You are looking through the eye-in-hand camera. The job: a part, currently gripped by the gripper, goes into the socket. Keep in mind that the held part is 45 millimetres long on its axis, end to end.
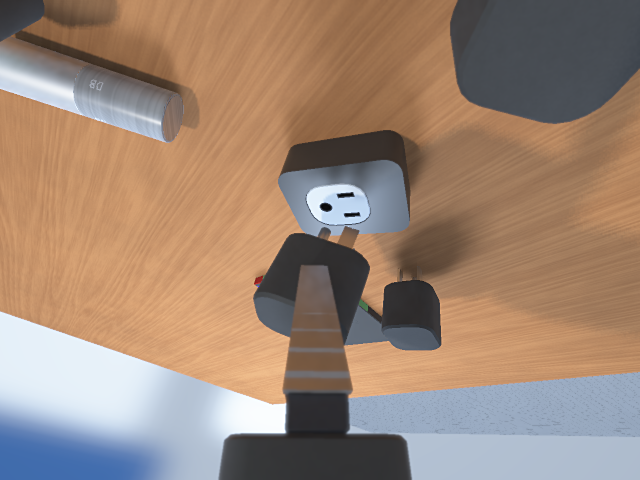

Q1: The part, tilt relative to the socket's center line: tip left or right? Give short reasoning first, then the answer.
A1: Tip at (339, 234)
10 mm back along its center line: (331, 251)
If it were straight, that would be at (335, 253)
The difference has a component of 4.5 px left
At about 2.41 px/mm, that's 4.5 / 2.41 = 1.9 mm
Its back end leans asin(1.9 / 10) = 11° that way, so its tip points right
=> right

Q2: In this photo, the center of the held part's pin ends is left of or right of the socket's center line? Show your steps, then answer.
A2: Tip at (339, 234), socket at (338, 206)
Gap along the axis ≈ 15.1 mm
Pushed straight in, it lands at (343, 209)
Its miss has a component of 6.2 px right
Scale that way ≈ 2.18 px/mm
Offset = 6.2 / 2.18 = 2.8 mm
=> right

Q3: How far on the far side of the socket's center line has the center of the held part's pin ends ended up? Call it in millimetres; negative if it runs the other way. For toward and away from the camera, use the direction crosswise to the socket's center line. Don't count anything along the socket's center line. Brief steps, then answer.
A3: Tip at (339, 234), socket at (338, 206)
Gap along the axis ≈ 15.1 mm
Pushed straight in, it lands at (343, 209)
Its miss has a component of 1.7 px farther from the camera
Scale that way ≈ 1.49 px/mm
Offset = 1.7 / 1.49 = 1.1 mm
=> 1.1

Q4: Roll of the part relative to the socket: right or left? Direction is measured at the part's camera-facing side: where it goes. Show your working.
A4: Across its tip, its midline runs from (321, 228) to (357, 240)
Matched to the socket, that would run from (322, 233) to (356, 235)
So it's rolled about 20° right
=> right
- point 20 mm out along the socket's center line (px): (331, 240)
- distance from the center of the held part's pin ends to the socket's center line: 3.1 mm
